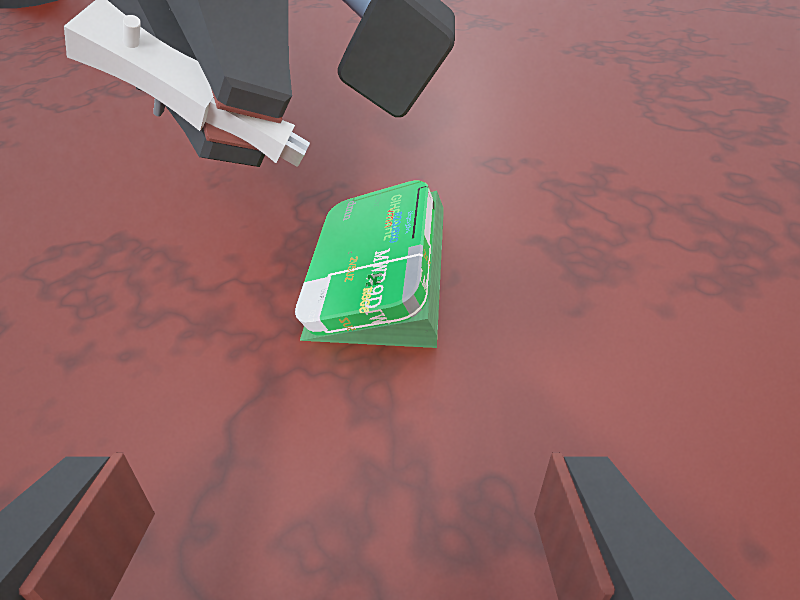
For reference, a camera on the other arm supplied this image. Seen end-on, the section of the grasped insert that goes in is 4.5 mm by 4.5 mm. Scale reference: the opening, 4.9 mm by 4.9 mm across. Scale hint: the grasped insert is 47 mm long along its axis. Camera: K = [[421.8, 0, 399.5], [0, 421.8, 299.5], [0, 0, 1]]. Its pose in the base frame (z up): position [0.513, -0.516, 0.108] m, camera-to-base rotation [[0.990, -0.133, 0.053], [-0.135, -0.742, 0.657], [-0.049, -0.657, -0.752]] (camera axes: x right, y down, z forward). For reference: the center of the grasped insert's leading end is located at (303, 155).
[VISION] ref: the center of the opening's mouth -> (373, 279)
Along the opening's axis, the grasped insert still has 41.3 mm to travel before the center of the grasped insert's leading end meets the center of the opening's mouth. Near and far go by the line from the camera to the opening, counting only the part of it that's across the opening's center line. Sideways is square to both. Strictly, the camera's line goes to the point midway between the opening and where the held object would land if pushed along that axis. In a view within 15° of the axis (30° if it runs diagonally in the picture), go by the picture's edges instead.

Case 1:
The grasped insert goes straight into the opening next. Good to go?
Not yet. Swing the grasped insert's back end 30.1° right and 18.0° toward the camera, pivoting on its tip. Roll it 9.4° counterclockwise, as seen from its back end. Move the grasped insert 1.4 mm left and 2.8 mm toward the camera. Then guide it straight in.

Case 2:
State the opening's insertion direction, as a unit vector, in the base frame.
[0.32, -0.08, -0.94]

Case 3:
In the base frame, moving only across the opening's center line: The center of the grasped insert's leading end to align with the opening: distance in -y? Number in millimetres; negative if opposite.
+3.1

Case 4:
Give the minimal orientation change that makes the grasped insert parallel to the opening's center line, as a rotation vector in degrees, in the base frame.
[7, 34, 0]

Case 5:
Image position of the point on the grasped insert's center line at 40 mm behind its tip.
(124, 49)

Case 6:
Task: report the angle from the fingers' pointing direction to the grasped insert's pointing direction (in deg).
58.4°

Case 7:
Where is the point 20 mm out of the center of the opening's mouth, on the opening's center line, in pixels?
(343, 229)

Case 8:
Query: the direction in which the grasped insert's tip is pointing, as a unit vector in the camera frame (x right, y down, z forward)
[0.83, 0.41, 0.37]

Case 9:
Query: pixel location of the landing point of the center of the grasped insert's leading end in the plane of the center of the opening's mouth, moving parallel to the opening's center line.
(374, 271)
